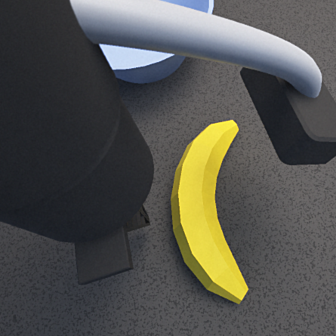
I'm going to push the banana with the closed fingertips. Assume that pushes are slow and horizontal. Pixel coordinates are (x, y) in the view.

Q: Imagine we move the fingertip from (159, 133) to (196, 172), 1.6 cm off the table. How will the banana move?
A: It slides, and turns clockwise by about 10° (seen from above).
